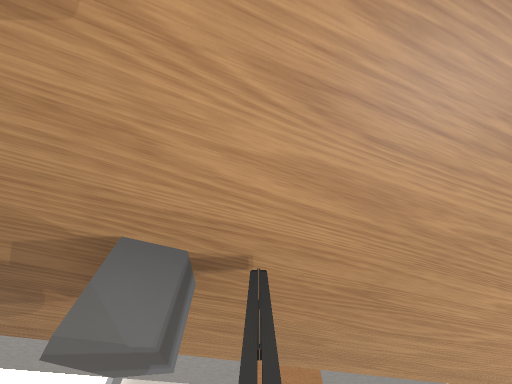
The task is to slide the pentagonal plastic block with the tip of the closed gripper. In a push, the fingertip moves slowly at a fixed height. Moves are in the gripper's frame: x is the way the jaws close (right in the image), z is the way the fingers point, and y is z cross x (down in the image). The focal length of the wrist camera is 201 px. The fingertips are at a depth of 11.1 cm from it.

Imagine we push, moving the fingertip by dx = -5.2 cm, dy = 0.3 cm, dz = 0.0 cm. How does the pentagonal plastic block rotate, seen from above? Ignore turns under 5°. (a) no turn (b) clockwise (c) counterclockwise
a
